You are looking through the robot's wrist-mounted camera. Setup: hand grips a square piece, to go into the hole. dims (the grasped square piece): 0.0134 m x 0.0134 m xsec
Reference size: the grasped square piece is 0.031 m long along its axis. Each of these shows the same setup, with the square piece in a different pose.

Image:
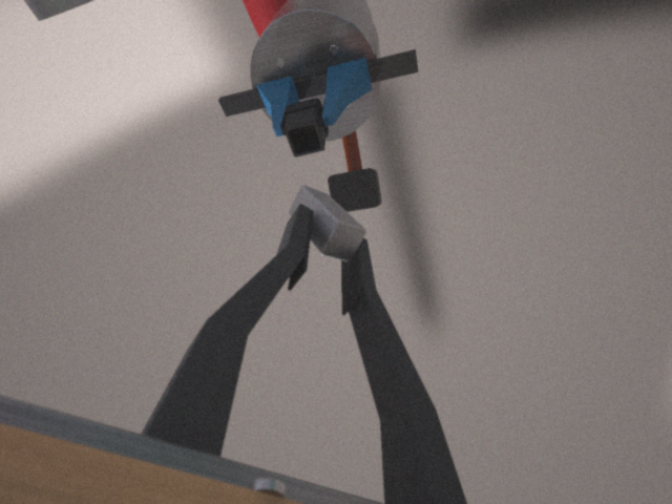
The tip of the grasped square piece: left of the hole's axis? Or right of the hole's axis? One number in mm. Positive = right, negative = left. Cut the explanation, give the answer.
4.3

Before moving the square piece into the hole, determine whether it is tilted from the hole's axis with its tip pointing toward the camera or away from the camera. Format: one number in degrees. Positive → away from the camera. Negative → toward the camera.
12

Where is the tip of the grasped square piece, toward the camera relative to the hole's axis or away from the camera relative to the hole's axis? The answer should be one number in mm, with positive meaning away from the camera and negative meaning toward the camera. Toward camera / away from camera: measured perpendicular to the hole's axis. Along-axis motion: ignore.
-2.2
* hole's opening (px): [304, 139]
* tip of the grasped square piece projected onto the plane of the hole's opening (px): [313, 136]
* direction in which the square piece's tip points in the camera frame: [-0.46, -0.49, 0.74]
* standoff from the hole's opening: 57.0 mm

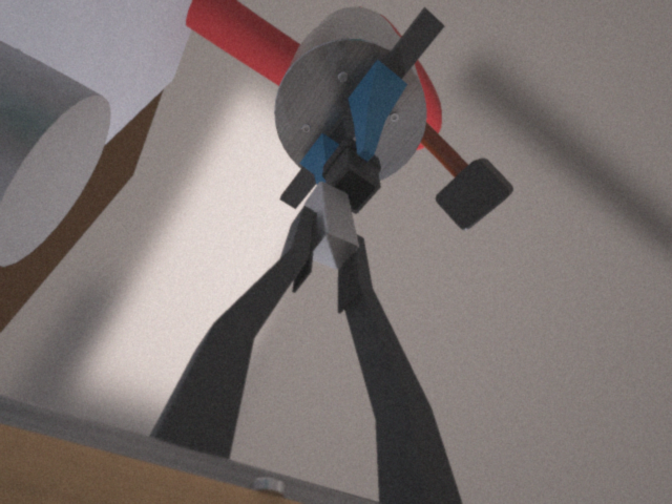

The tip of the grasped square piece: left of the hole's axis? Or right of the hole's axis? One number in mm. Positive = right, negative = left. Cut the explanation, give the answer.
-10.8

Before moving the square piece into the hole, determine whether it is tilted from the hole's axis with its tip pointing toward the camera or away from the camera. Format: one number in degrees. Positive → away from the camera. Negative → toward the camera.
-5

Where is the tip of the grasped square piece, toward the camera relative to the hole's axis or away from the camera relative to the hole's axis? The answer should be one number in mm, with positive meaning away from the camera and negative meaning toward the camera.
0.8
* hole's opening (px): [352, 190]
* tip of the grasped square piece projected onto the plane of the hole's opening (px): [326, 192]
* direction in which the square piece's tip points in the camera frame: [-0.11, -0.65, 0.75]
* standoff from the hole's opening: 6.0 mm

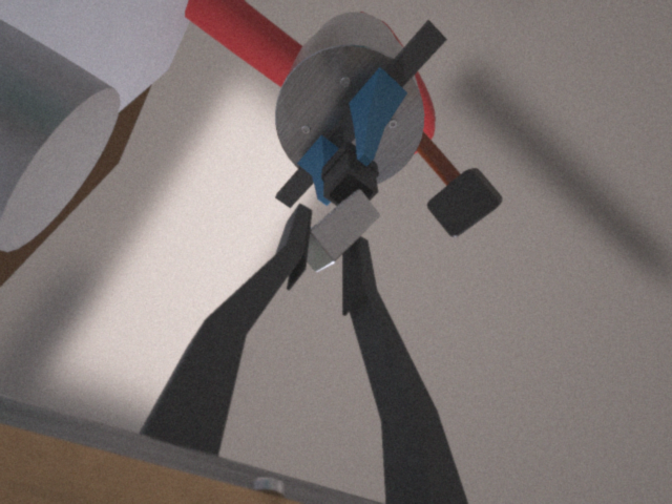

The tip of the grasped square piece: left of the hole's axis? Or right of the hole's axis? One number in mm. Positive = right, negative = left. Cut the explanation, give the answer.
3.8

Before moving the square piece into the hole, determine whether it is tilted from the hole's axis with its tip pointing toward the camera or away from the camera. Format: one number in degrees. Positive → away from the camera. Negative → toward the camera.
-2

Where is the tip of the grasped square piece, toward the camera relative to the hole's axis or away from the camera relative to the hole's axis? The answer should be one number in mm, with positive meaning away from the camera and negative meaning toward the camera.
-0.1
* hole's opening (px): [350, 193]
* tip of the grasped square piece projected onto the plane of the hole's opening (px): [359, 193]
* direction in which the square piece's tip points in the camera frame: [0.56, -0.54, 0.62]
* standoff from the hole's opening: 12.6 mm

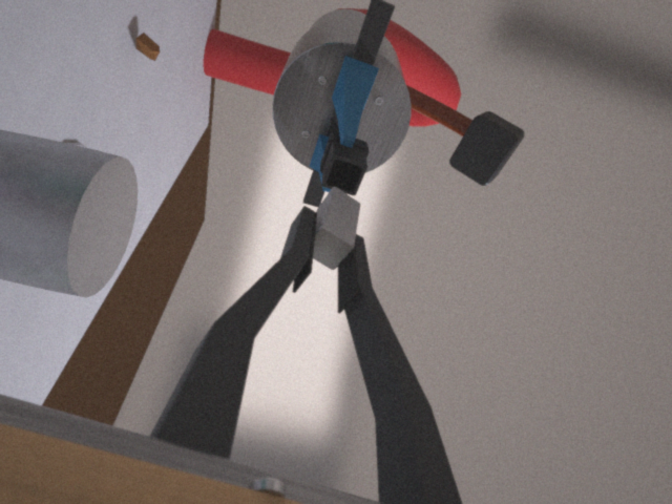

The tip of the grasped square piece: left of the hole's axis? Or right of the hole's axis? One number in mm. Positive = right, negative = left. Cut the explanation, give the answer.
-2.4

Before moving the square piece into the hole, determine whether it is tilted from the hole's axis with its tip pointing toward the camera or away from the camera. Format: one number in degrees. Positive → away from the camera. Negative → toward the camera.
3

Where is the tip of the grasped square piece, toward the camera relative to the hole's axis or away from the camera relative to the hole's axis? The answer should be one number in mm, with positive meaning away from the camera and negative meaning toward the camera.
-0.6
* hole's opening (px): [344, 176]
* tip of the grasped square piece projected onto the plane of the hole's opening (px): [339, 175]
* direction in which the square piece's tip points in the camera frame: [0.12, -0.54, 0.84]
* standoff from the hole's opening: 28.2 mm

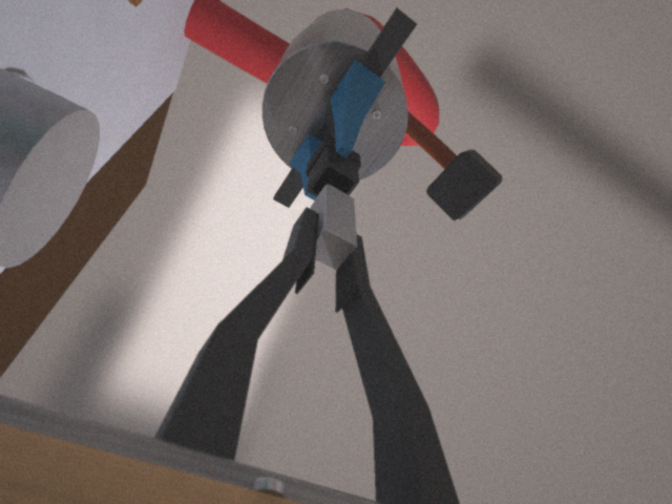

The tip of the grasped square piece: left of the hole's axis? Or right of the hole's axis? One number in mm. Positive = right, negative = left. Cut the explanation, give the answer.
0.0

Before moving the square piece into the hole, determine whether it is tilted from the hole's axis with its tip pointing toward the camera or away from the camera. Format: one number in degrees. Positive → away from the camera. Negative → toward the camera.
0

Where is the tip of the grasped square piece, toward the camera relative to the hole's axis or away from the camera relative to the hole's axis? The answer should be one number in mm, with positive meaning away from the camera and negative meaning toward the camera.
0.0
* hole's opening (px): [332, 186]
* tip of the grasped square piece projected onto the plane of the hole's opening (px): [332, 186]
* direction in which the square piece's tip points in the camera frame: [0.00, -0.59, 0.81]
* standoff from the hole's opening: 14.5 mm

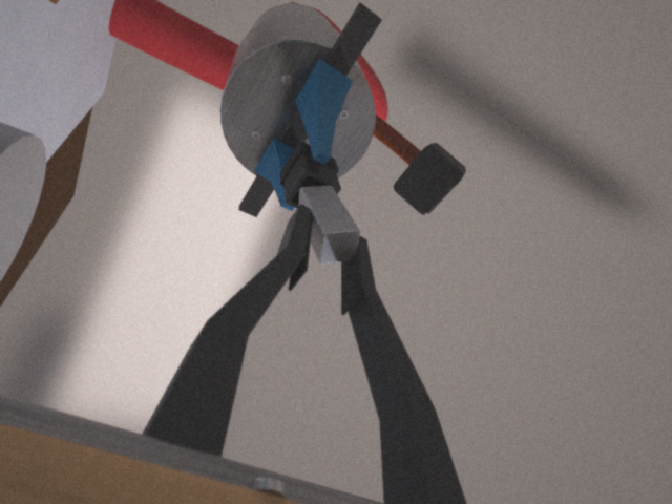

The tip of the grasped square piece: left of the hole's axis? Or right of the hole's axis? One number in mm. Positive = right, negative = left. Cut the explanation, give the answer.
0.1

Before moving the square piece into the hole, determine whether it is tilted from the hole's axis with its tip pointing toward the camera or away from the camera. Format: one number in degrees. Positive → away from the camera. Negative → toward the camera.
-2

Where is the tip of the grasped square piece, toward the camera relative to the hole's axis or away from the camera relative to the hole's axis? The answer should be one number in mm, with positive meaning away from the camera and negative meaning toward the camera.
0.1
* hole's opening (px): [313, 195]
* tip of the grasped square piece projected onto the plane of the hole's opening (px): [314, 195]
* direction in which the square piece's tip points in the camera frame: [-0.32, -0.58, 0.75]
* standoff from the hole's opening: 3.9 mm

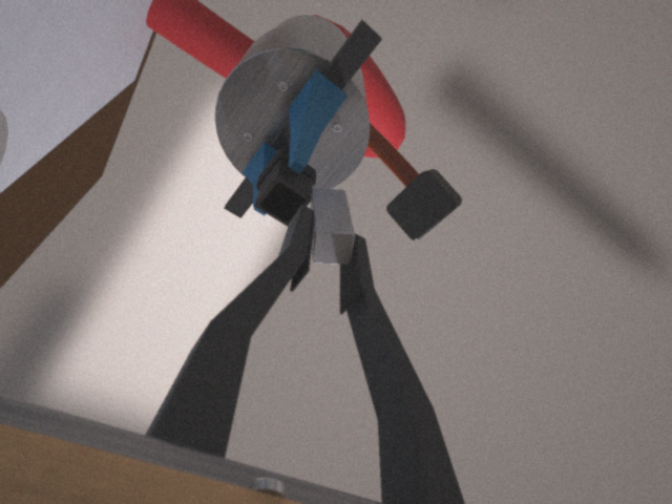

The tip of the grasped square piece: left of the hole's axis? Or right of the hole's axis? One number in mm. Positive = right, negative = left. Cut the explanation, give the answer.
17.6

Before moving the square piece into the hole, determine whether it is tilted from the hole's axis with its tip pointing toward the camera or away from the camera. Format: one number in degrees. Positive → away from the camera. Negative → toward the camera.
1
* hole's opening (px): [283, 202]
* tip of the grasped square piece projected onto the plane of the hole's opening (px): [327, 202]
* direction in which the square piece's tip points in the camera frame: [-0.09, -0.57, 0.82]
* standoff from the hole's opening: 0.5 mm
